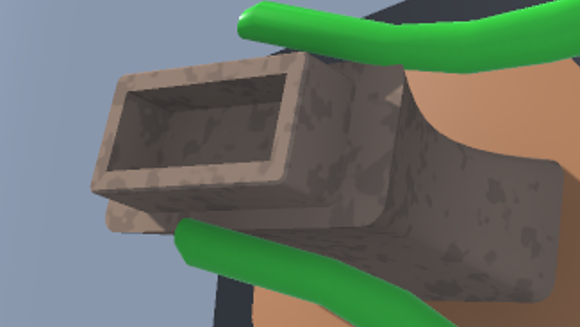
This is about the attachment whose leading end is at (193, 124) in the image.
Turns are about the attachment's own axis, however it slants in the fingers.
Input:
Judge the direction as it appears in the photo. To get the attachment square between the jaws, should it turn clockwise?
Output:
yes
